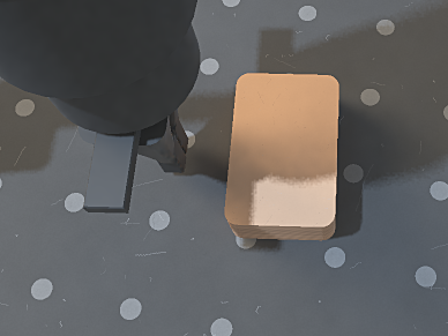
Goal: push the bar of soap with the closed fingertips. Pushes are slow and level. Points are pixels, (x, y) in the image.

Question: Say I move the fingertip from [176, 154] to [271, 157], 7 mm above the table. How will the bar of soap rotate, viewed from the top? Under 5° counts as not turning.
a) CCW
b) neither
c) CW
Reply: b

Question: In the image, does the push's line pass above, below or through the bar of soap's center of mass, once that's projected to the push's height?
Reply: Through it
